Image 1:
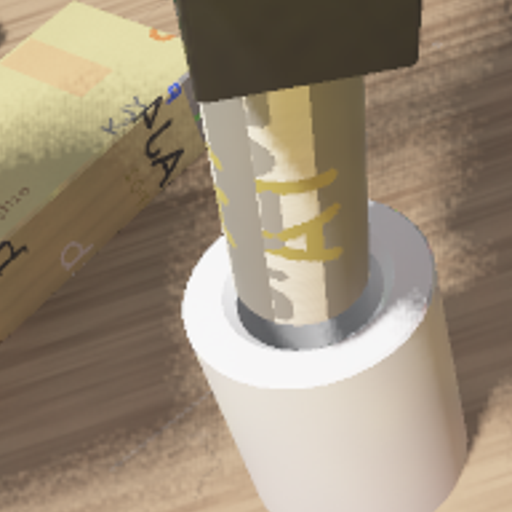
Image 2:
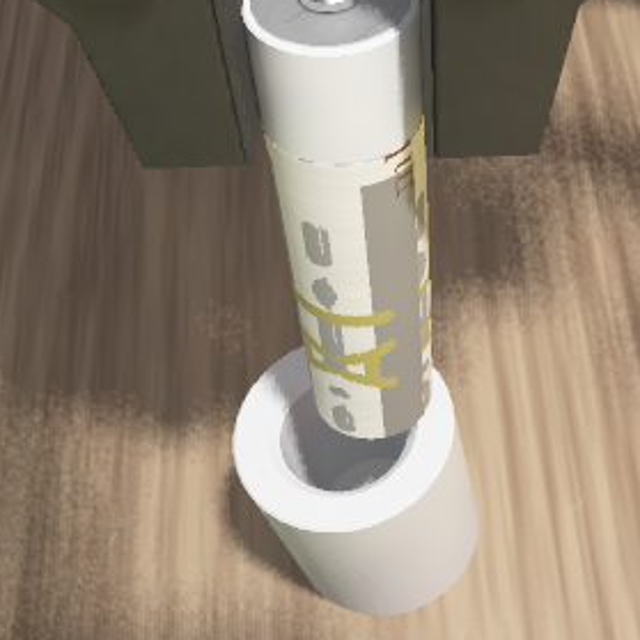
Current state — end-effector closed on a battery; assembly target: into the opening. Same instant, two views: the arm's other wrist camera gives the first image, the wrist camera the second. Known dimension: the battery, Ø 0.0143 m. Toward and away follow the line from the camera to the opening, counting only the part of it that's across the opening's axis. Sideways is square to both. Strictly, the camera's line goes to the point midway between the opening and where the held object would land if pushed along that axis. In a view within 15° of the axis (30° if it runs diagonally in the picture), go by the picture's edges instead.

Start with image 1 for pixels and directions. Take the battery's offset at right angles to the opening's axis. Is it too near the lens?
Yes
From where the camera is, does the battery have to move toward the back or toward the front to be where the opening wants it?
back
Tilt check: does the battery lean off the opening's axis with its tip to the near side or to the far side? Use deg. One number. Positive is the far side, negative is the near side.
7
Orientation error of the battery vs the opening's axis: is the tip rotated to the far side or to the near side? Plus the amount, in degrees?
7° to the far side
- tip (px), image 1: (300, 271)
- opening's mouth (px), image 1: (307, 283)
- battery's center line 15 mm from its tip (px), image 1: (290, 169)
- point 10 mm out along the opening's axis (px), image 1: (287, 218)
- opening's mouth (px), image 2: (341, 427)
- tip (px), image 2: (373, 392)
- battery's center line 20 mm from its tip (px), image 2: (360, 272)
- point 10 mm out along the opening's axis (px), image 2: (323, 386)
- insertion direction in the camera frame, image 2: [0.14, 0.42, 0.90]
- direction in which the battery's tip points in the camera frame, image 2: [0.02, 0.54, 0.84]
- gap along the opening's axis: 7.6 mm
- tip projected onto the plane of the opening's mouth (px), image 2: (384, 423)
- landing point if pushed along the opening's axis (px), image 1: (316, 319)
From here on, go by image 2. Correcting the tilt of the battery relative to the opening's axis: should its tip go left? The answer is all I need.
no
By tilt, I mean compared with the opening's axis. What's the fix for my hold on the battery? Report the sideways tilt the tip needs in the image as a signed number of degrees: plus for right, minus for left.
9°
